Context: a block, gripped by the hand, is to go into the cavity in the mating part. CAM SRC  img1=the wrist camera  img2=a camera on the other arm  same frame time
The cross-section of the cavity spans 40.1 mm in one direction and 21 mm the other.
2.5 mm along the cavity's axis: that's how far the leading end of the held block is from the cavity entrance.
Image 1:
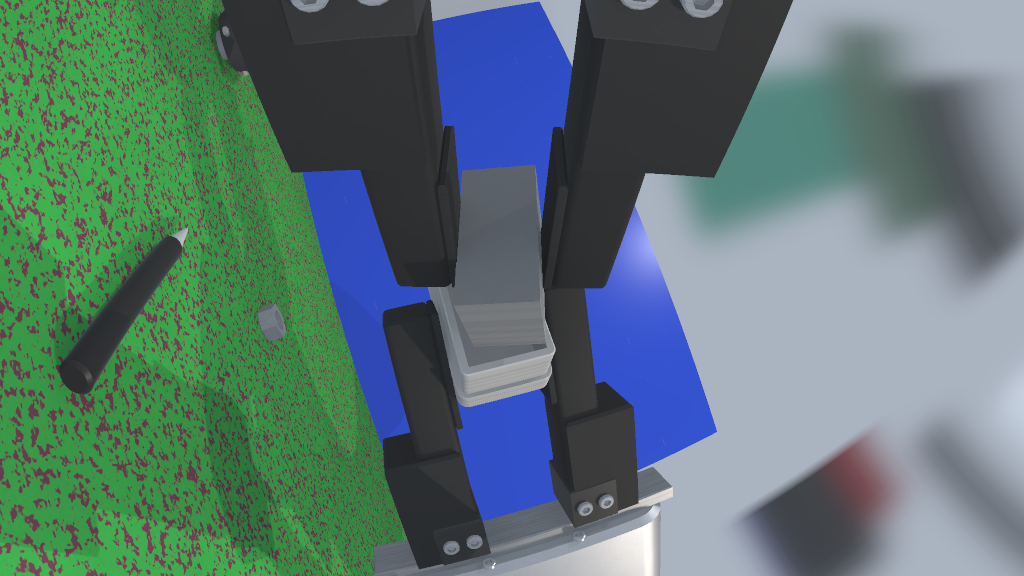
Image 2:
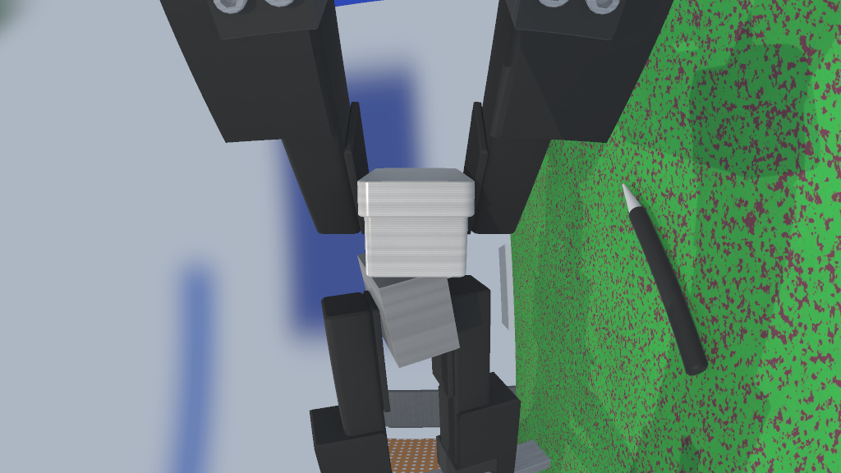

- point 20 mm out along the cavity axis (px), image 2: [416, 314]
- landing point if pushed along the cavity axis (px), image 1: [508, 284]
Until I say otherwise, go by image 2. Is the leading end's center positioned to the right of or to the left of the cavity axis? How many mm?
6.2 mm left
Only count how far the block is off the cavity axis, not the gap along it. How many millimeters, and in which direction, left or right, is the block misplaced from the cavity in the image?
6.2 mm, left
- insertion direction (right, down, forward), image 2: [0.00, -0.97, -0.23]
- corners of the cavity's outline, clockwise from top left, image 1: [434, 239], [504, 225], [547, 347], [468, 367]
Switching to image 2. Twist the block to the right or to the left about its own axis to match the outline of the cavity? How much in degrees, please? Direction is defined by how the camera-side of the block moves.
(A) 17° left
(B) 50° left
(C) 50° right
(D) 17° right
A
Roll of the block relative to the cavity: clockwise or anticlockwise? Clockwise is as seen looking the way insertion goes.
clockwise
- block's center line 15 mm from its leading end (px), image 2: [405, 305]
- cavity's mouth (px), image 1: [487, 290]
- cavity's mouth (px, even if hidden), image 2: [416, 253]
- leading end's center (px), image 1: [509, 280]
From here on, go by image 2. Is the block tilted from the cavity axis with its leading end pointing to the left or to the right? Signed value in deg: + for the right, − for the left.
-11
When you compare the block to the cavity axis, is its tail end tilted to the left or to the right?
right
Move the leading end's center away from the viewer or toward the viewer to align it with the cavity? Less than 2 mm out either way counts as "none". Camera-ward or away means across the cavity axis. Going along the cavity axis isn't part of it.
none
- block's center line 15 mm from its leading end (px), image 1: [502, 251]
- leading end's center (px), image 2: [395, 261]
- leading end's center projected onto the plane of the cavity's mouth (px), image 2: [395, 253]
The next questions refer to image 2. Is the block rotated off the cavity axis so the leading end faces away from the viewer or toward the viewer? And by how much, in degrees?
1° toward
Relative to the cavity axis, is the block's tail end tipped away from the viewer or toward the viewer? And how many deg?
1° away
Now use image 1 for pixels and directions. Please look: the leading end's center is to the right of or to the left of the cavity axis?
right
